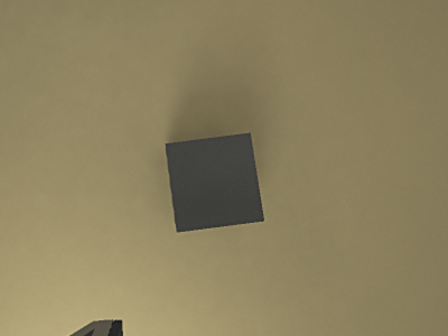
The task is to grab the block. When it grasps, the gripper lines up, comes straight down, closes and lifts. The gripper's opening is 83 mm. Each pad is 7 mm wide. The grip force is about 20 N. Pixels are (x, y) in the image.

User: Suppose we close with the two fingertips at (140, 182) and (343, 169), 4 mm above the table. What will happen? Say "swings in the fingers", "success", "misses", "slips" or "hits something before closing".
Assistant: success
